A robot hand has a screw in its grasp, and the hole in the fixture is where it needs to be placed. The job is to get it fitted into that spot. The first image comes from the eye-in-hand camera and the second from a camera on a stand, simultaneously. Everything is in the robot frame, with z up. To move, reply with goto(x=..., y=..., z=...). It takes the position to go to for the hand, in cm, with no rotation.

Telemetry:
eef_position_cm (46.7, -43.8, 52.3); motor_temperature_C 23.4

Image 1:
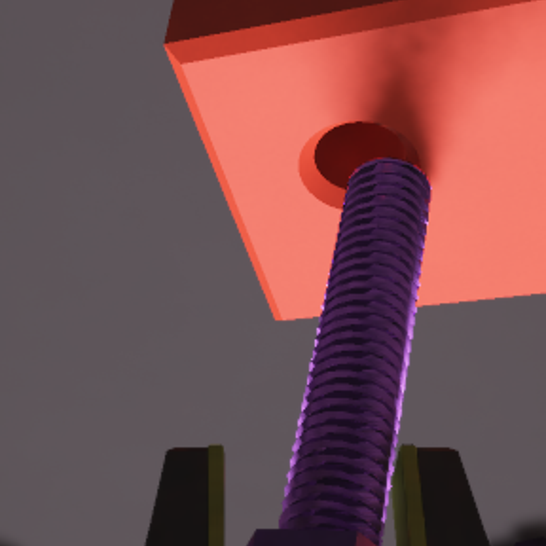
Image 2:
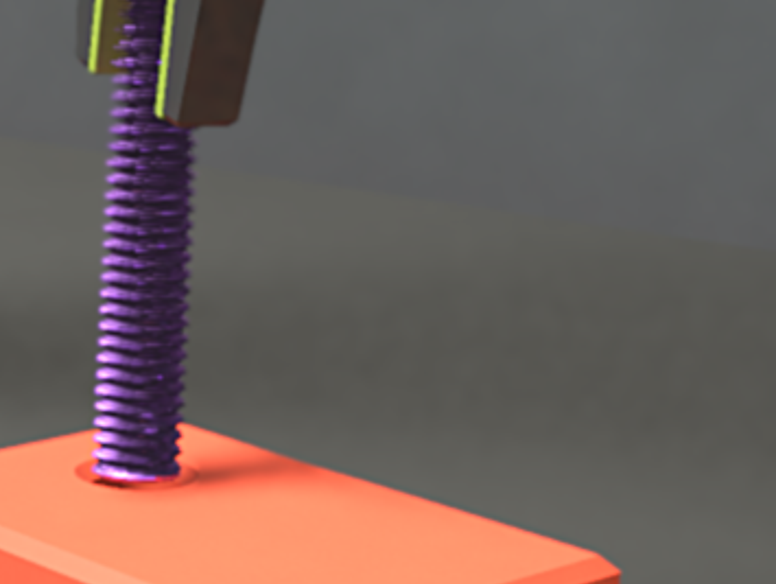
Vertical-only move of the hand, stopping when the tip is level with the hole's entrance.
goto(x=46.7, y=-43.8, z=52.2)
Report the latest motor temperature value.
23.4 C
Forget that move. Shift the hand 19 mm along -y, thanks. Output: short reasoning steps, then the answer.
Now at (46.7, -43.8, 52.3)
Move by (0.0, -1.9, 0.0)
x: 46.7 + 0.0 = 46.7
y: -43.8 - 1.9 = -45.7
z: 52.3 + 0.0 = 52.3
Answer: goto(x=46.7, y=-45.7, z=52.3)
